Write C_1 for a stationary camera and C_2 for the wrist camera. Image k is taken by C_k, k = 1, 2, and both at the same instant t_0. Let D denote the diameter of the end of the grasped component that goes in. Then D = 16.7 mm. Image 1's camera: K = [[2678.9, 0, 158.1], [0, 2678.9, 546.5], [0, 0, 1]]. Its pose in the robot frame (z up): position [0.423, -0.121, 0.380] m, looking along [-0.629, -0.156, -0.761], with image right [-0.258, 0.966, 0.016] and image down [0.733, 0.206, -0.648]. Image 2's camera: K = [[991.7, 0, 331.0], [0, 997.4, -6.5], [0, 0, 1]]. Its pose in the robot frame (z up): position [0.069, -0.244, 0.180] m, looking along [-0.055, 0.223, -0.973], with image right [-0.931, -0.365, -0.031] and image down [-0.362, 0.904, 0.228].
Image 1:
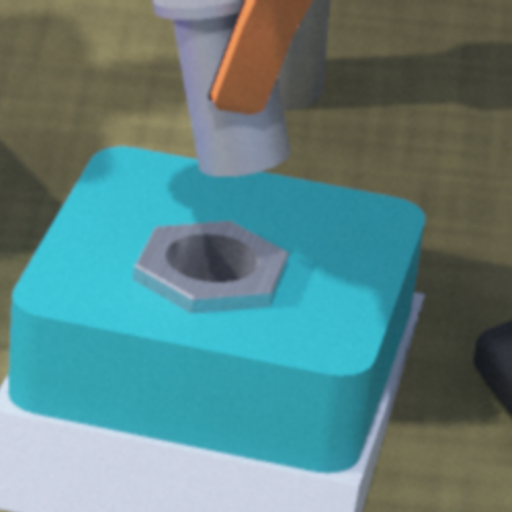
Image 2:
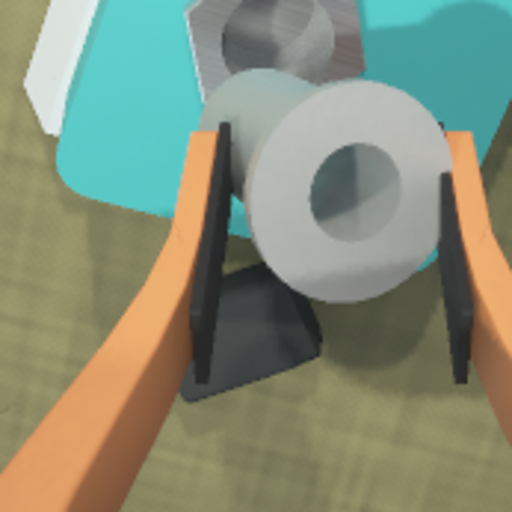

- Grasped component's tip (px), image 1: [244, 159]
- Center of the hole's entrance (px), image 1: [212, 257]
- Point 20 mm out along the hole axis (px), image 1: [221, 163]
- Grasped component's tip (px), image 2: [259, 131]
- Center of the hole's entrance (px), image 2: [278, 42]
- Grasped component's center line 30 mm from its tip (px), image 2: [349, 188]
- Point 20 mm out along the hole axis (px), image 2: [297, 94]
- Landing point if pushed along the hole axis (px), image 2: [242, 63]
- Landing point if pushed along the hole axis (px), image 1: [232, 273]
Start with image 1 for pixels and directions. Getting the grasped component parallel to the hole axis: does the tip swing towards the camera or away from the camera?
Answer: Away
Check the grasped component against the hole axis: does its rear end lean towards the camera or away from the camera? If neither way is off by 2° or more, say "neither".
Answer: Away
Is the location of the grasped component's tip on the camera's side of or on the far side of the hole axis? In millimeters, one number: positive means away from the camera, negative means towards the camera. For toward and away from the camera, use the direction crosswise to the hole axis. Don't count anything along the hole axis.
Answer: -5
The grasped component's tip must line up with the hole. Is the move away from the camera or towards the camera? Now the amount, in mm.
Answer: Away, 5 mm
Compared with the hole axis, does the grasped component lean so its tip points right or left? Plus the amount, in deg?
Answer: Right, 14.9°
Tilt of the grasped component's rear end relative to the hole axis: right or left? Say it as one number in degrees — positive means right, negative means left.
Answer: -14.9
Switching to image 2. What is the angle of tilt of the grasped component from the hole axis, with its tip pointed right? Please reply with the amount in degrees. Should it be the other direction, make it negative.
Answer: -14.9
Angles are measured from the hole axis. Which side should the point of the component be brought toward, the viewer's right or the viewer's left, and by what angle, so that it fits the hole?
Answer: The viewer's right, 14.9°
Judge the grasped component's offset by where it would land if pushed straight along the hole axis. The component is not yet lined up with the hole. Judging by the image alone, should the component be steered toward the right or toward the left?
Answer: Toward the right
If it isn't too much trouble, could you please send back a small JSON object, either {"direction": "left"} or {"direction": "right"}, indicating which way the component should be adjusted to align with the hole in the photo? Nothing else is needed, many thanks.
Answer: {"direction": "right"}
